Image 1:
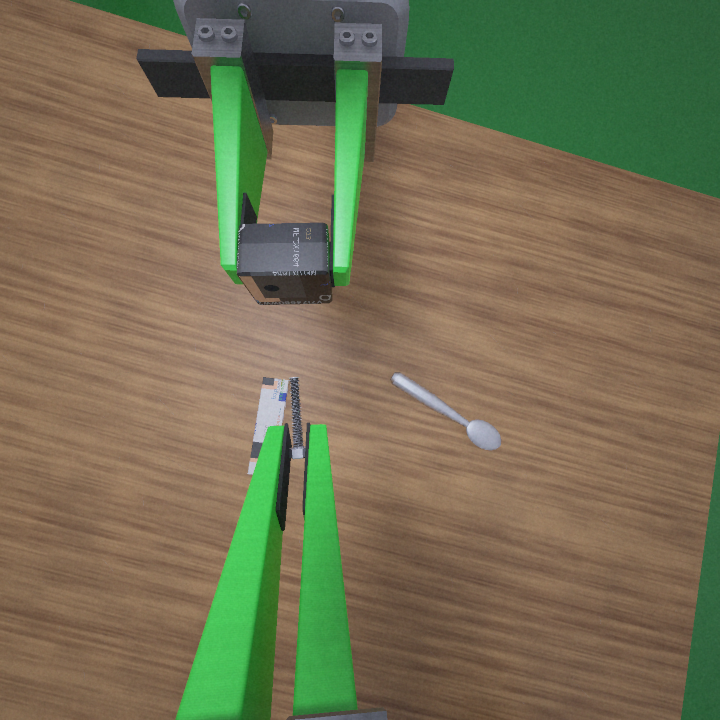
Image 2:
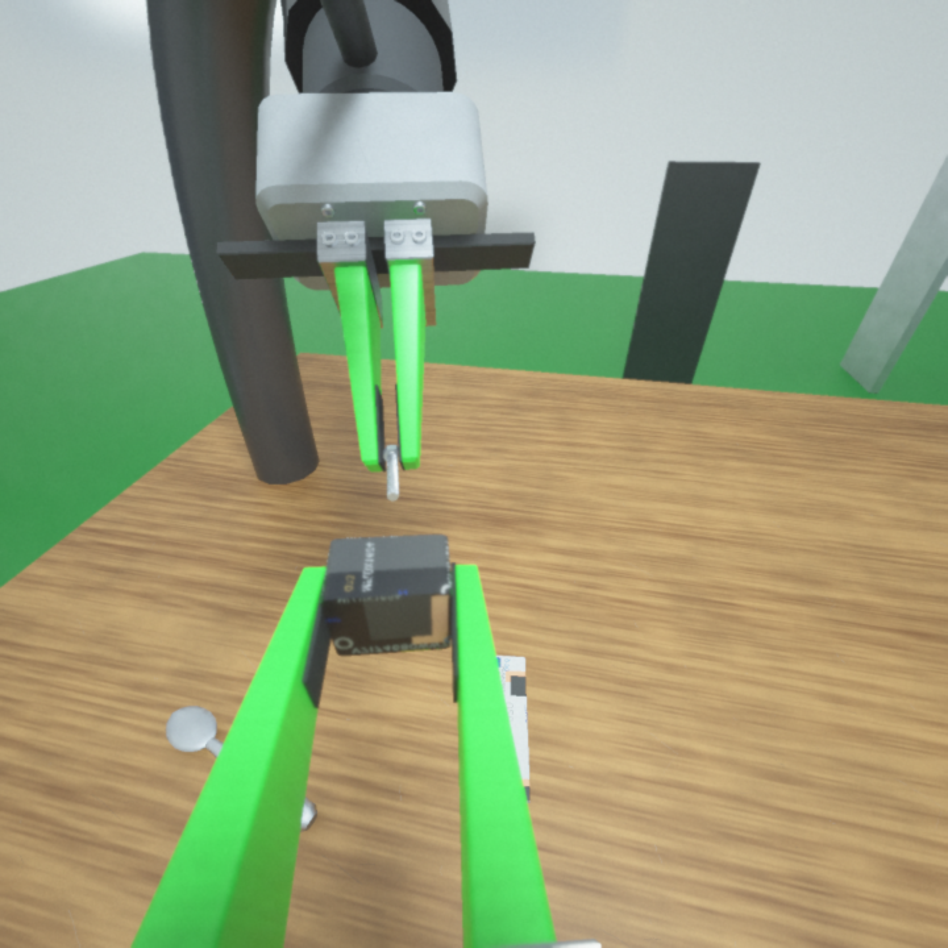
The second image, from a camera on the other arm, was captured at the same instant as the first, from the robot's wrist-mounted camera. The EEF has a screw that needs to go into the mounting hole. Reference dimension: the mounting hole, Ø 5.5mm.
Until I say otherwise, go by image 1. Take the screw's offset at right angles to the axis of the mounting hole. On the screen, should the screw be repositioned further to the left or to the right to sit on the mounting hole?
It should be repositioned further to the left.
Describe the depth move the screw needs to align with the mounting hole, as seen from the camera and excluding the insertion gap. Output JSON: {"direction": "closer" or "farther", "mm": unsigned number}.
{"direction": "closer", "mm": 5.7}
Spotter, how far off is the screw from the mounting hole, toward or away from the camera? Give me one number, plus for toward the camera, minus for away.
-5.7 mm
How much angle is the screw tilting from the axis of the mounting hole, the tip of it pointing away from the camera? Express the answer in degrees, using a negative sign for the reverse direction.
-6.7
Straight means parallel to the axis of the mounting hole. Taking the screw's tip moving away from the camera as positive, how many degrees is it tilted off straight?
-6.7°
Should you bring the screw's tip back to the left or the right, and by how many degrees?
The right, 4.0°
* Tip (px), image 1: (294, 377)
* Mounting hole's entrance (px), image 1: (271, 288)
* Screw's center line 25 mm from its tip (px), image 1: (298, 447)
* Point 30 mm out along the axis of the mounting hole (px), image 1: (270, 370)
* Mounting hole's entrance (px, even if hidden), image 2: (413, 558)
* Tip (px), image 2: (392, 496)
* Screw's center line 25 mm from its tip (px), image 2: (392, 456)
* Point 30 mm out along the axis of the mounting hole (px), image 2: (413, 483)
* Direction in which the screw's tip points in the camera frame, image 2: [0.15, 0.58, -0.80]
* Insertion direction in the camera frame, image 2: [0.10, 0.68, -0.73]
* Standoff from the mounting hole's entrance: 31.5 mm
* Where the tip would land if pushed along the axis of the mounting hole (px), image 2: (389, 574)
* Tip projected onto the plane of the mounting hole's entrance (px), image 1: (294, 295)
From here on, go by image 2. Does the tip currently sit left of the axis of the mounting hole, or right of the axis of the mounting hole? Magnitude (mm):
Left, 6.5 mm
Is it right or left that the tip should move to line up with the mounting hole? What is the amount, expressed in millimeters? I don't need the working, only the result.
Right, 6.5 mm
